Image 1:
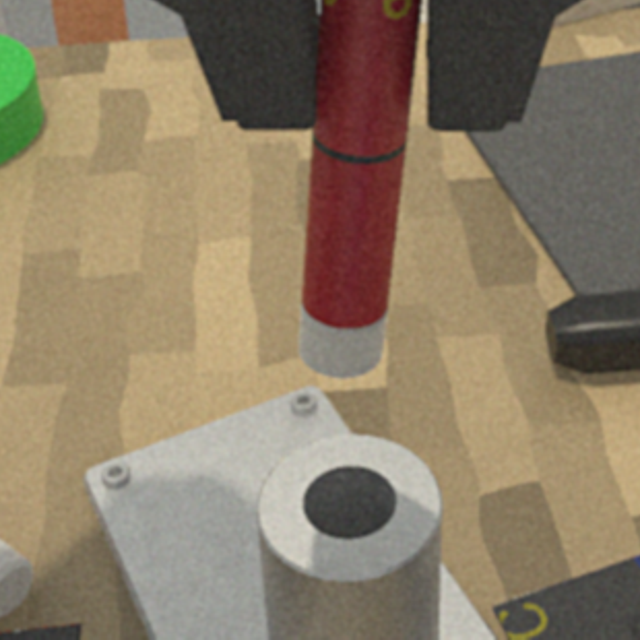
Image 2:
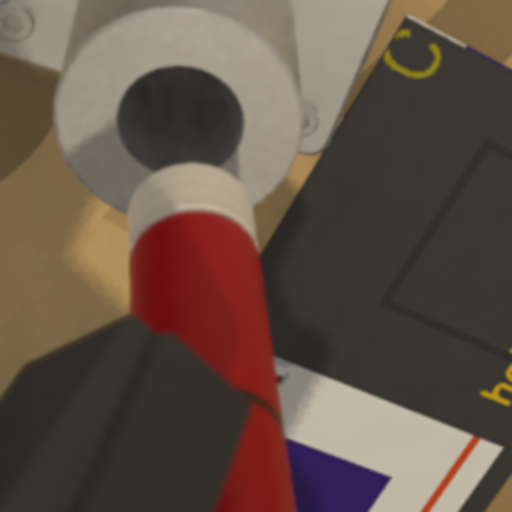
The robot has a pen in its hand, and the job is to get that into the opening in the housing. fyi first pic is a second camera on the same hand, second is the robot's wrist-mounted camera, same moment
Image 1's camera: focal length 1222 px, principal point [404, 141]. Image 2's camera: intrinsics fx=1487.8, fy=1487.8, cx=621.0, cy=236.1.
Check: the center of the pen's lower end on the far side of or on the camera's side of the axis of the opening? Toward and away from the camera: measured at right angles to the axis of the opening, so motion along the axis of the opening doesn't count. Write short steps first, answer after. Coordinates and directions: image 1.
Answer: Image 1: leading end at [340, 354], opening at [349, 501]
Image 2: leading end at [190, 209], opening at [181, 122]
Let g be the gap along the axis, d the offset away from image 1's camera, and s the offset to the right in image 1
s ≈ -0.6 mm
In image 1 it looks 17.5 mm out along the axis: 0.66 g + 0.75 d = 17.5
In image 2 it looks 7.6 mm out along the axis: 0.42 g - 0.69 d + 0.59 s = 7.6
Solving: g = 23.4 mm, d = 2.7 mm
Answer: far side

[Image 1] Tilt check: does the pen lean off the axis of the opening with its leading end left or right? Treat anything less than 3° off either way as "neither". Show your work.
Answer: Leading end at [340, 354]
30 mm back along its center line: [358, 151]
If it were straight, that would be at [333, 150]
The difference has a component of 25.2 px right
At about 9.04 px/mm, that's 25.2 / 9.04 = 2.8 mm
Its rear end leans asin(2.8 / 30) = 5° that way, so its leading end points left
Answer: left
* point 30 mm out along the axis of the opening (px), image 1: [344, 327]
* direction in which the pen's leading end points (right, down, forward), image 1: [-0.09, 0.84, 0.53]
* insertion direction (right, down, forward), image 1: [0.00, 0.85, 0.53]
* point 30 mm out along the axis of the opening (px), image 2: [171, 269]
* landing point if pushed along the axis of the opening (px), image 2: [196, 102]
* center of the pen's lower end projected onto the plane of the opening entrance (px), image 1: [344, 485]
